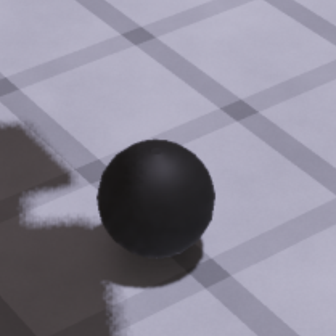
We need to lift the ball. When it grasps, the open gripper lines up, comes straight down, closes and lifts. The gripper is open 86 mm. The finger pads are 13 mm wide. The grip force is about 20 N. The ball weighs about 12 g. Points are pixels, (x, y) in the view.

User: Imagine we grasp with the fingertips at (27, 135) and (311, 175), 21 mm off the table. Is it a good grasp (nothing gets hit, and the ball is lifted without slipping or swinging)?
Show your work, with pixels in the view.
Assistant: Way in: clear.
The fingers overlap it by 10 mm from their tips.
They meet a corner or a slope.
That's too steep for friction to hold.
Answer: No
